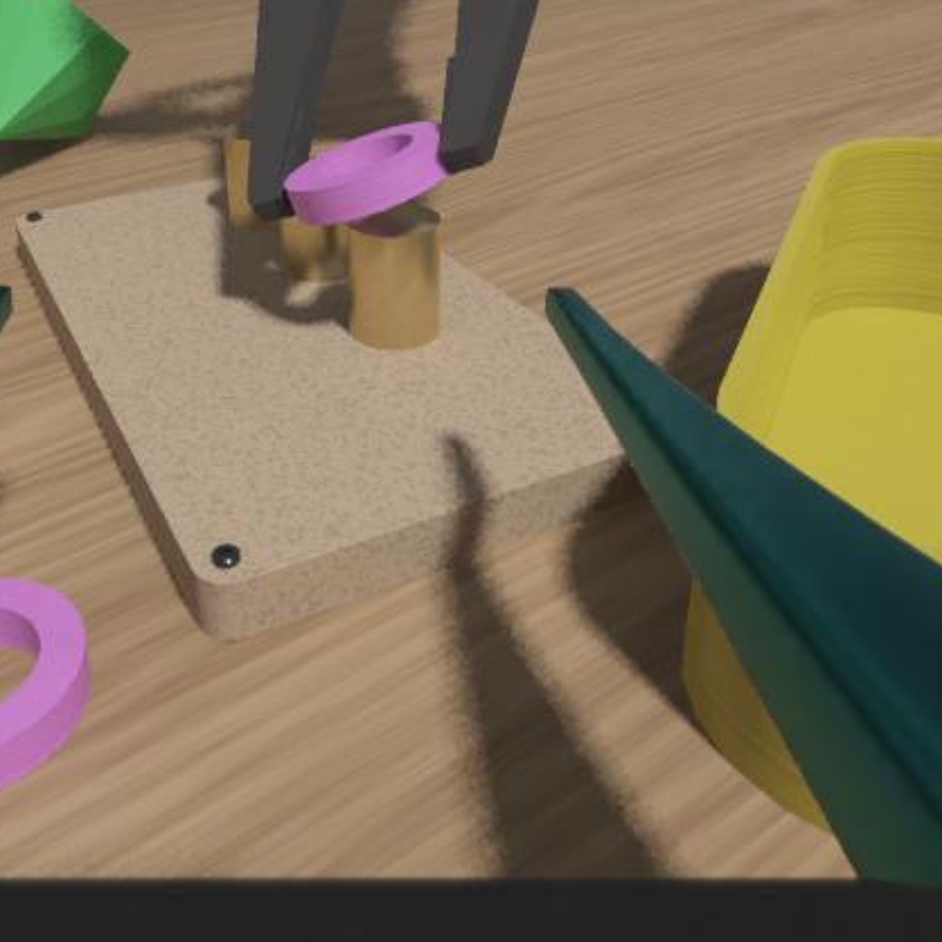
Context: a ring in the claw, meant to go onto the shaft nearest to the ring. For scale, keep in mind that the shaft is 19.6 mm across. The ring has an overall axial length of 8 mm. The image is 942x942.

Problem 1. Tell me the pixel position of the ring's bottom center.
(375, 189)
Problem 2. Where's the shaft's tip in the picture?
(393, 219)
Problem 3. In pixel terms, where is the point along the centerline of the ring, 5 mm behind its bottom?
(367, 166)
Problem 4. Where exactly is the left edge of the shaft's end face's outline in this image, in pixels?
(346, 220)
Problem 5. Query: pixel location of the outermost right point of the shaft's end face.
(440, 218)
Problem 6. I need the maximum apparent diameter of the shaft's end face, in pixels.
94 px
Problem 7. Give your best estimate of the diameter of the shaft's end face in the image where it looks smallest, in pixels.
35 px
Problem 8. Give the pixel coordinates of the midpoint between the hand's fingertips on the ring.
(363, 186)
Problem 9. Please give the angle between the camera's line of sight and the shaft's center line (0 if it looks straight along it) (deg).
68 deg
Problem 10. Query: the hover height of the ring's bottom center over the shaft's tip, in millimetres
7.5 mm
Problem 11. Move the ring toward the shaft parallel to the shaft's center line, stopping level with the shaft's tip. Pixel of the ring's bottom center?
(376, 223)
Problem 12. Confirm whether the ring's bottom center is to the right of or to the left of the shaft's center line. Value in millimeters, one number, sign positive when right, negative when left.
-3.6
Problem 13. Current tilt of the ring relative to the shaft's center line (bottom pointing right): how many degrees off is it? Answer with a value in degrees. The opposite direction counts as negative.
19
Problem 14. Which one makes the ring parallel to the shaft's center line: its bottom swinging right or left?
left
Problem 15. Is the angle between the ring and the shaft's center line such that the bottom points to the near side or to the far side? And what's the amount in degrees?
near side, 4 deg
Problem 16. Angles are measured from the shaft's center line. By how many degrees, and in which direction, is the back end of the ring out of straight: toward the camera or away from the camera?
4°, away from the camera
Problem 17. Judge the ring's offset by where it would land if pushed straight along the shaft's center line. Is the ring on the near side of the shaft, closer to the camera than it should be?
Yes
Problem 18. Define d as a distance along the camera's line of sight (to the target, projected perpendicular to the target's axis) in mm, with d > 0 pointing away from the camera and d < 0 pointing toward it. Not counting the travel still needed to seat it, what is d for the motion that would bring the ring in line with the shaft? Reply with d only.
2.1
